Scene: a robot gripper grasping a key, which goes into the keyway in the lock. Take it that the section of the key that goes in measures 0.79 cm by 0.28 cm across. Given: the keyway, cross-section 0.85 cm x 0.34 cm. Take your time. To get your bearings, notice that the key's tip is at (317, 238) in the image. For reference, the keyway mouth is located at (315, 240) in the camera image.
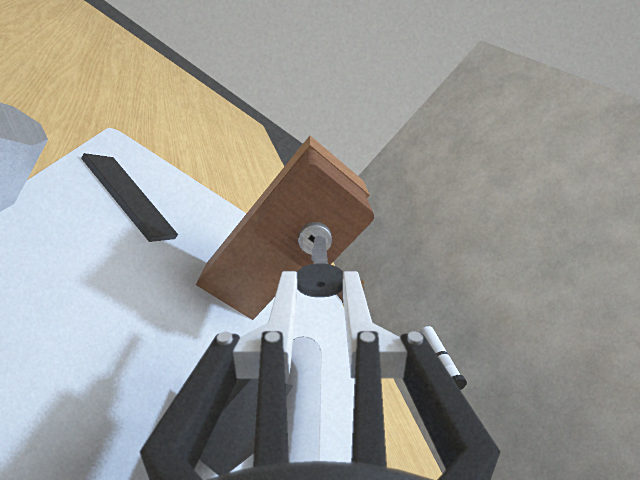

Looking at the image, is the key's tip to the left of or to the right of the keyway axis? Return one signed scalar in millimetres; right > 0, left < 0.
1.5
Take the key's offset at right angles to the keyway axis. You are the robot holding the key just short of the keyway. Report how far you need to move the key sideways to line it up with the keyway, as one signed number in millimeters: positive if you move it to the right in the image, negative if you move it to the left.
-1.5 mm
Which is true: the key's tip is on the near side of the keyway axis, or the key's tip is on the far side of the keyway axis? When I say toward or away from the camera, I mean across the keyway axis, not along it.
Near side
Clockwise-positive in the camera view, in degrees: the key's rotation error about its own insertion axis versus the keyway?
-40°
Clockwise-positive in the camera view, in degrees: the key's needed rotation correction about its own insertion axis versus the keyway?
40°
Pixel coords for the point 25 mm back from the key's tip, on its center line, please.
(319, 261)
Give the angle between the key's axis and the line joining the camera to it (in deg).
27
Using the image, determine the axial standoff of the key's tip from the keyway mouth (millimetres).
9.1
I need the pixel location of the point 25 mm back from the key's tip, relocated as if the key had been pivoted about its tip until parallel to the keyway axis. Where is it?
(319, 260)
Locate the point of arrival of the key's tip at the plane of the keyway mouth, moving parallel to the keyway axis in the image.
(317, 231)
